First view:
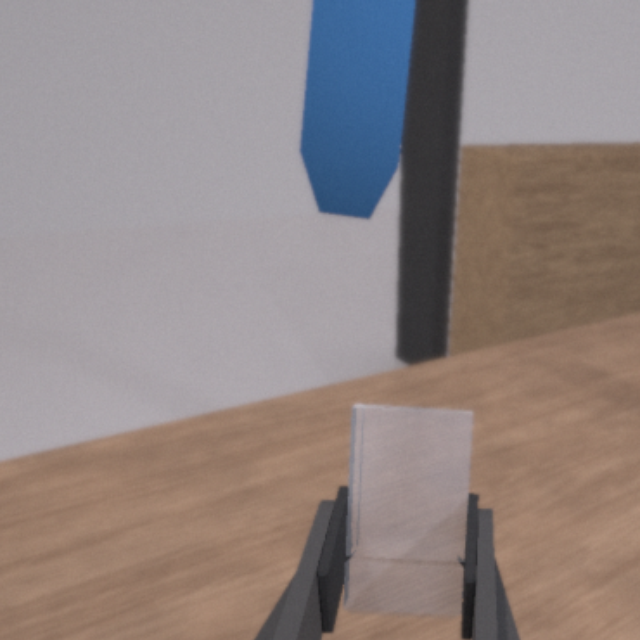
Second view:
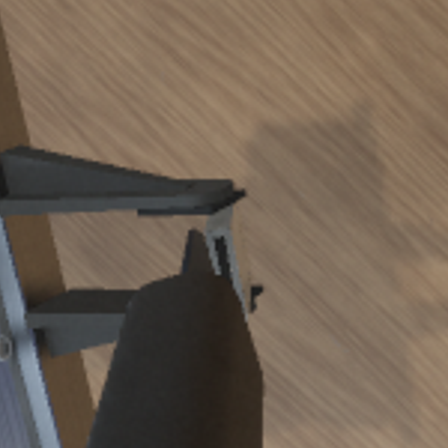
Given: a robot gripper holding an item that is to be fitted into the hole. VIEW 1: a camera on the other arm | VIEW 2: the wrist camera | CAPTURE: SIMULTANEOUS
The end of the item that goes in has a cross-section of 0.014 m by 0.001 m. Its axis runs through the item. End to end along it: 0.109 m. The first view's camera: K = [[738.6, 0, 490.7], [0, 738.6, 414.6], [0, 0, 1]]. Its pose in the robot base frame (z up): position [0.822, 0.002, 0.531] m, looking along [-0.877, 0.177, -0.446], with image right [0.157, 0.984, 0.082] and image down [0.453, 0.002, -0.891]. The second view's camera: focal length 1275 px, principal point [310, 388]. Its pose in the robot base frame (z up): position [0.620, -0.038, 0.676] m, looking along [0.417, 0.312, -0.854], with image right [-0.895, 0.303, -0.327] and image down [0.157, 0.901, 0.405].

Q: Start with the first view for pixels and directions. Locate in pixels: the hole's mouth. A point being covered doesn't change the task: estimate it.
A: [414, 408]
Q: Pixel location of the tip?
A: [344, 215]
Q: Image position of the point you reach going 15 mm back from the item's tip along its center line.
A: [354, 108]
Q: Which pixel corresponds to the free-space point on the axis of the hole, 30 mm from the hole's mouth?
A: [424, 201]
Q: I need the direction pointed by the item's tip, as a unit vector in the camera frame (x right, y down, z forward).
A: [-0.12, 0.99, 0.10]
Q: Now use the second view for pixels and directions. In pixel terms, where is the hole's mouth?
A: [226, 277]
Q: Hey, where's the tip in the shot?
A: [208, 256]
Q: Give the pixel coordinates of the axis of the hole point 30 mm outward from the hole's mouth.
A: [218, 332]
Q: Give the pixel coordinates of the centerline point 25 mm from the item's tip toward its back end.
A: [200, 315]
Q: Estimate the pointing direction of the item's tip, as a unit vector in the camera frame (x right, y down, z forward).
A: [-0.03, -0.41, 0.91]
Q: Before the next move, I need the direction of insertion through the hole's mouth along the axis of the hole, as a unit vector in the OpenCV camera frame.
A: [-0.02, -0.36, 0.93]
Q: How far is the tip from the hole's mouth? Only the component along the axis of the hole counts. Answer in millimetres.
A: 27.3 mm
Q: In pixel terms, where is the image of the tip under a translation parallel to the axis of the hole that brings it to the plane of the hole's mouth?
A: [216, 214]
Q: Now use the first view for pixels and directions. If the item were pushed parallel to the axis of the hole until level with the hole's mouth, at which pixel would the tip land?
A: [336, 404]
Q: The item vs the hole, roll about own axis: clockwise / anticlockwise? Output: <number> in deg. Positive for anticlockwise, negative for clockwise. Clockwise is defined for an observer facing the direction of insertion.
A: 6
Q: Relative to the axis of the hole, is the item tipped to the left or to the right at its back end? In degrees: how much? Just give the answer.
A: 3° right
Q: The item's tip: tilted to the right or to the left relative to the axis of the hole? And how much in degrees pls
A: 3° left
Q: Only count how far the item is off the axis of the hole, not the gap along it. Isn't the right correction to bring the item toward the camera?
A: Yes
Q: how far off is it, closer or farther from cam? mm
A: farther, 1.8 mm
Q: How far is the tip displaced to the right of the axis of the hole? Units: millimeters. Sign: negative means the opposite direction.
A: -11.3
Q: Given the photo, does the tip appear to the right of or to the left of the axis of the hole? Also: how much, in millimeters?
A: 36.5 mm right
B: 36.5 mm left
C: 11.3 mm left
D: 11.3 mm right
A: C
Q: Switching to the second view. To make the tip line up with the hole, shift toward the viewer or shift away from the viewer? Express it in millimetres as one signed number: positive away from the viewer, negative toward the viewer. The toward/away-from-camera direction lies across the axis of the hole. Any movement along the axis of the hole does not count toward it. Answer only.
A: 10.9
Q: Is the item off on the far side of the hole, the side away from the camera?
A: No
